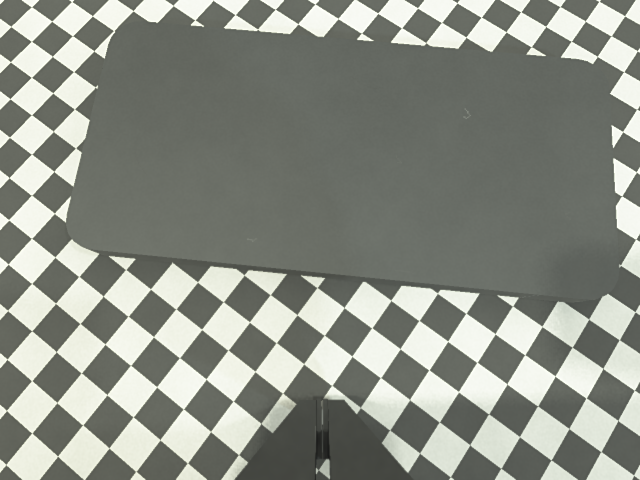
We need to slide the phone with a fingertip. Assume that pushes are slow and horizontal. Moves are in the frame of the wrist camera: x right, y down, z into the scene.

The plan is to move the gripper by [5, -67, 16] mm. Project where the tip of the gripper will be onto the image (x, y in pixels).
[340, 167]

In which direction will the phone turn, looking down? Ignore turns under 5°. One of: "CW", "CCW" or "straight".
straight
